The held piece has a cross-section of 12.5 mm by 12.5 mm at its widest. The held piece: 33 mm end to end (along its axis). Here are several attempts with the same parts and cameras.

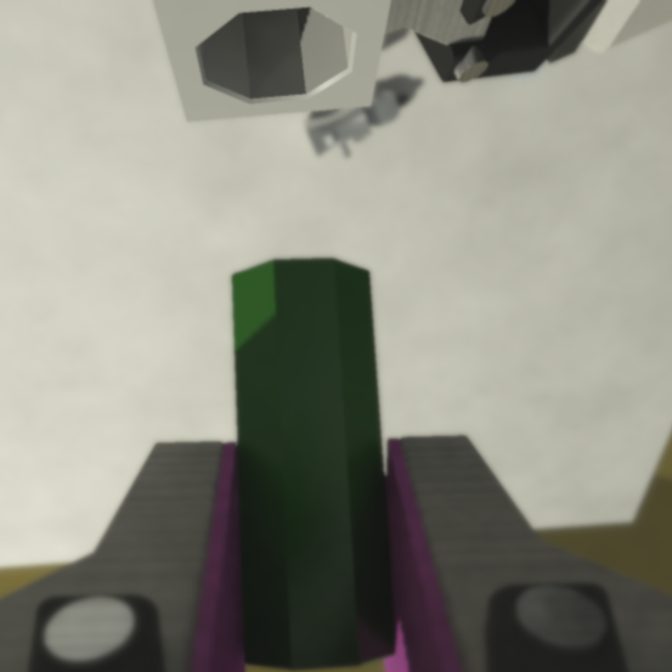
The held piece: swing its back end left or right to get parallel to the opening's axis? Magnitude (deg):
2.7° right
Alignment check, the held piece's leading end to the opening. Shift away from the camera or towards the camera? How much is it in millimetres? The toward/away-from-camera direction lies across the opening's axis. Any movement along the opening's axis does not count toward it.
0.7 mm towards
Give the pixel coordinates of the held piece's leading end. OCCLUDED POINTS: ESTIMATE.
(299,279)
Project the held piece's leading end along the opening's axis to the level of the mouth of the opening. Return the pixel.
(277,64)
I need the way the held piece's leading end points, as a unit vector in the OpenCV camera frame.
[-0.05, -0.98, 0.19]
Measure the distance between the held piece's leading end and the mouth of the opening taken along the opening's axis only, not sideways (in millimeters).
22.1

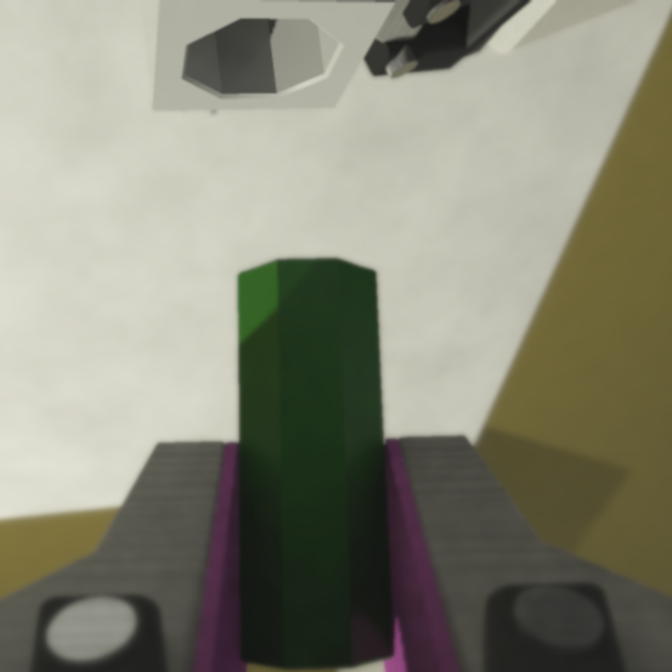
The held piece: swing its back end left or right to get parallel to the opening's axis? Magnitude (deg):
5.4° right
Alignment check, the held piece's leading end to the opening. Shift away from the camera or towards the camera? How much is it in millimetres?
1.7 mm away
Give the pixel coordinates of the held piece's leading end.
(306,278)
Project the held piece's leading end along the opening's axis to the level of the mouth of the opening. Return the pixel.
(278,51)
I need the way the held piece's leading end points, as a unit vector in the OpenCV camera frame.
[-0.02, -0.98, 0.19]
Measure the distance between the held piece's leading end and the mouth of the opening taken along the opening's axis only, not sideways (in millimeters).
22.3

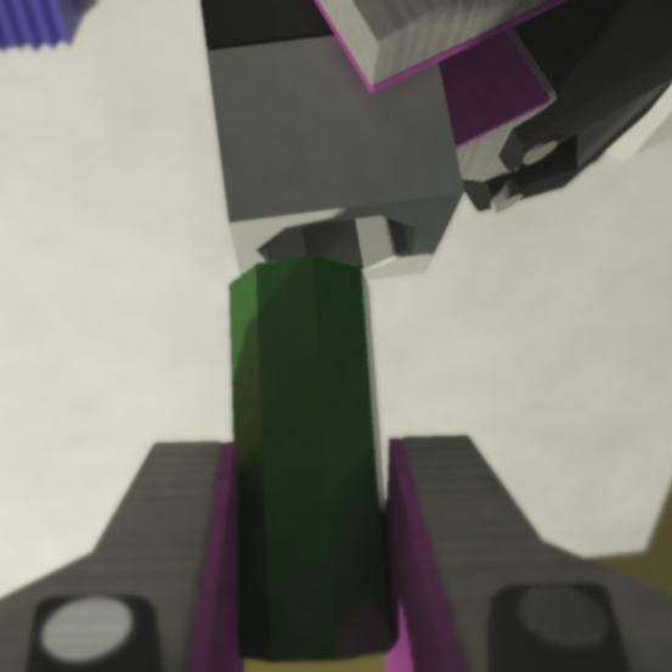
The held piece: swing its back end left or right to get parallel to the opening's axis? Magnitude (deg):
5.0° right
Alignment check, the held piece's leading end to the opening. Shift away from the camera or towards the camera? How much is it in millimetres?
2.5 mm away
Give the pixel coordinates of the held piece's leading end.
(299,282)
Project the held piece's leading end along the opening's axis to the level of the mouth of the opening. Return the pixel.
(294,249)
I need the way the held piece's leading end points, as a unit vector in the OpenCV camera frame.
[-0.05, -0.96, 0.26]
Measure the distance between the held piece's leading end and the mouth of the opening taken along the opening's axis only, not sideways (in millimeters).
3.4

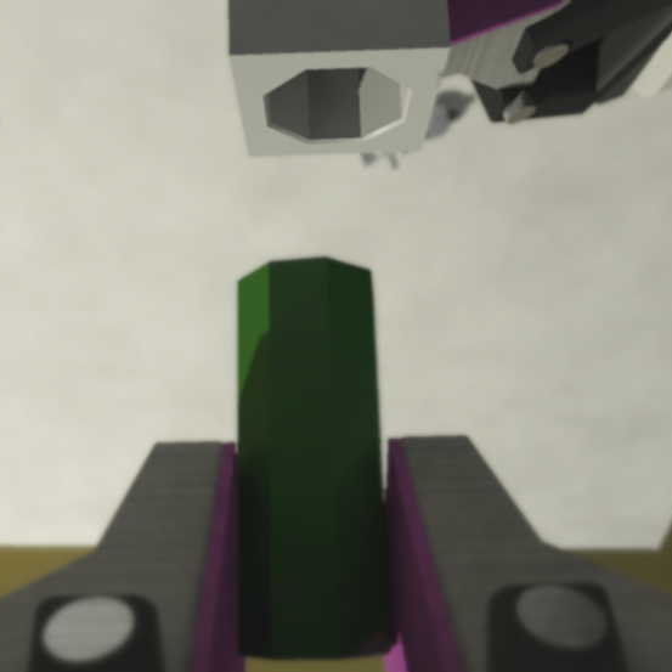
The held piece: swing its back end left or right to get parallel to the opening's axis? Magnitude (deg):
0.0°
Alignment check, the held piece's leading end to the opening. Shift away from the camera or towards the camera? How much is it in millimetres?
4.2 mm away
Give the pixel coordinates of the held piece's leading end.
(307,283)
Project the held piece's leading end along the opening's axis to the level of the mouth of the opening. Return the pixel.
(302,89)
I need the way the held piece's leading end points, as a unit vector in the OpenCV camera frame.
[-0.02, -0.96, 0.27]
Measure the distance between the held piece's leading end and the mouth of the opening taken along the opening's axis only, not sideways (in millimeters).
20.3

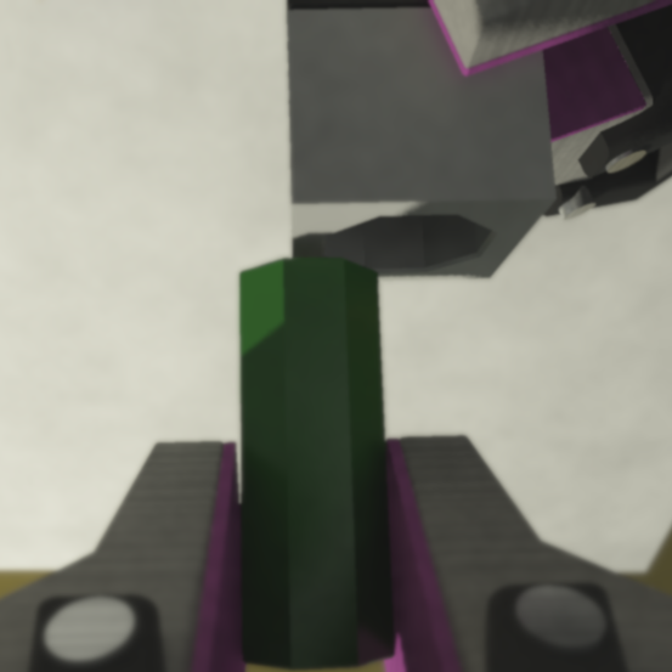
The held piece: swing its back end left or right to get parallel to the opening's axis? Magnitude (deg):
0.0°
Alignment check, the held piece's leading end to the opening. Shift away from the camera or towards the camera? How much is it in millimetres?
1.5 mm towards
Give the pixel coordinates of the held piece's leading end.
(306,278)
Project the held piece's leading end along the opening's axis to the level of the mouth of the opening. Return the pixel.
(306,257)
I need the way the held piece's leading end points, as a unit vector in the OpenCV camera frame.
[-0.02, -0.98, 0.19]
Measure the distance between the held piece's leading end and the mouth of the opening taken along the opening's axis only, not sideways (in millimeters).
2.0

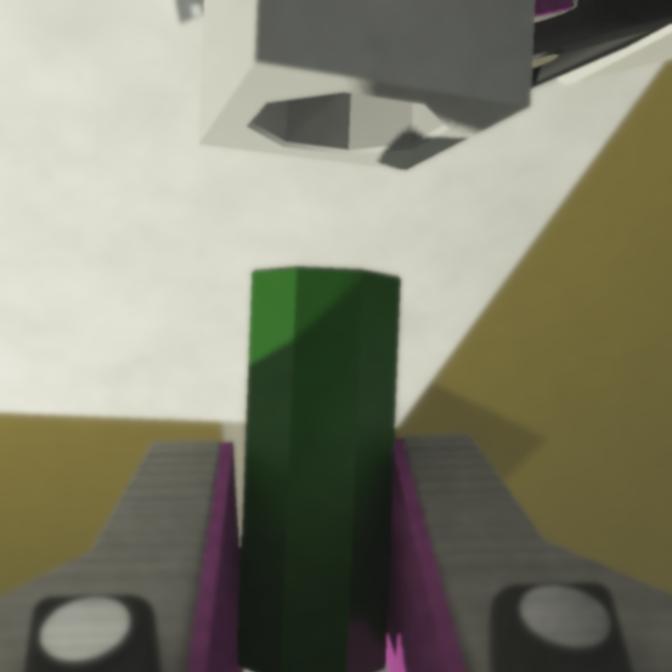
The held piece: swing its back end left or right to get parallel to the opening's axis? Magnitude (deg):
0.0°
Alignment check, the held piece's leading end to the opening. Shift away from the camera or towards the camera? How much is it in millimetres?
4.1 mm towards
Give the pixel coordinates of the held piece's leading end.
(324,275)
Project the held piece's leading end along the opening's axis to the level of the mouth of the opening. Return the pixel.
(330,141)
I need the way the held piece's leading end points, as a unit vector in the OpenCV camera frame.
[0.04, -1.00, -0.01]
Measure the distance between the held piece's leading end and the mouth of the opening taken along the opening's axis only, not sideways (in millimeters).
11.5

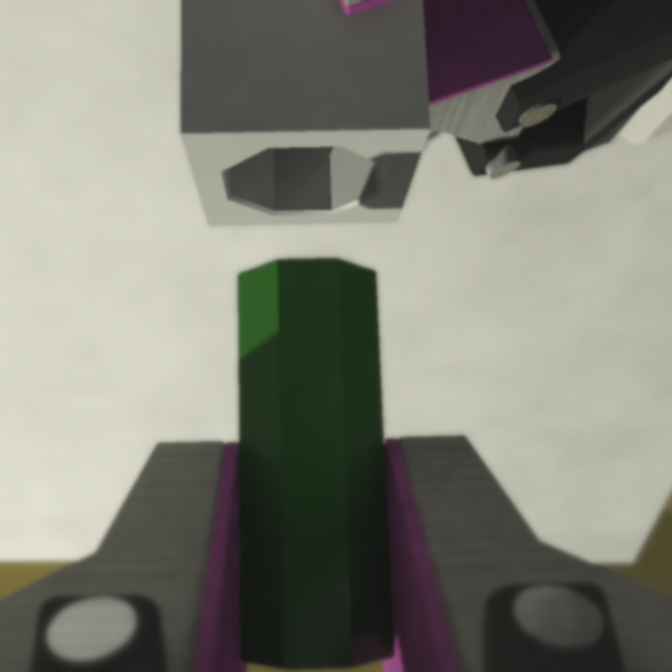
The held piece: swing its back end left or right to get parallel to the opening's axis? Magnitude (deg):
0.0°
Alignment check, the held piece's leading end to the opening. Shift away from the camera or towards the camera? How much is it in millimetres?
0.0 mm
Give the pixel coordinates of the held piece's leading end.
(306,278)
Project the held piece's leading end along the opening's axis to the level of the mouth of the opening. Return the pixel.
(304,184)
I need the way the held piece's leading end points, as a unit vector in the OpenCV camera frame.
[-0.02, -0.98, 0.19]
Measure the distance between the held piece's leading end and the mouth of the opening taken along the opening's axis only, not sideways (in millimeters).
9.3

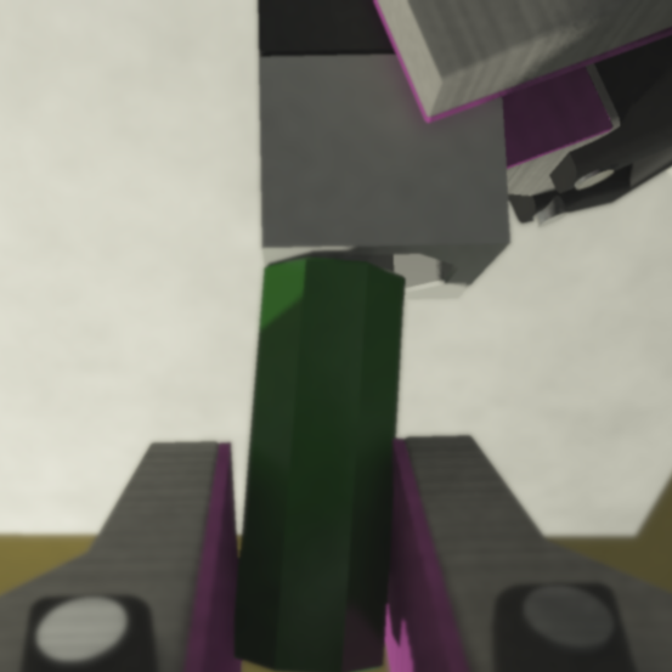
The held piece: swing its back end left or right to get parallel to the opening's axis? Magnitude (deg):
5.6° right
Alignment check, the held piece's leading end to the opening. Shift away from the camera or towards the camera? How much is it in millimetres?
3.5 mm away
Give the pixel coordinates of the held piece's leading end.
(333,277)
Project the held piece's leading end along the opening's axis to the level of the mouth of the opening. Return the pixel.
(333,269)
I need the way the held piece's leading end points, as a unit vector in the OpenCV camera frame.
[0.07, -0.99, 0.14]
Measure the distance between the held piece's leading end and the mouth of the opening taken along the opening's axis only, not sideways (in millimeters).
0.7
